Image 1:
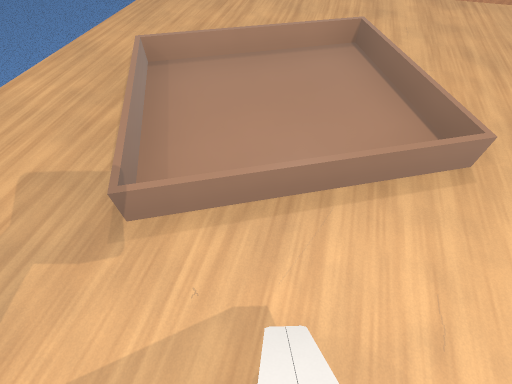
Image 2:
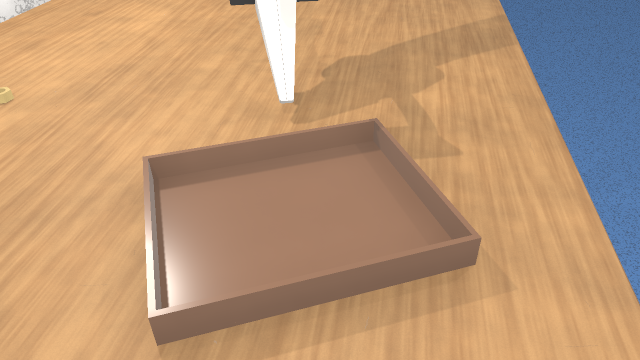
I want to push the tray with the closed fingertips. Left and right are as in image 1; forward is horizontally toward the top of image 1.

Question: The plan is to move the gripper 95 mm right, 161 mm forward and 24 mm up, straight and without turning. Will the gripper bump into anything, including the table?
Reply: No.
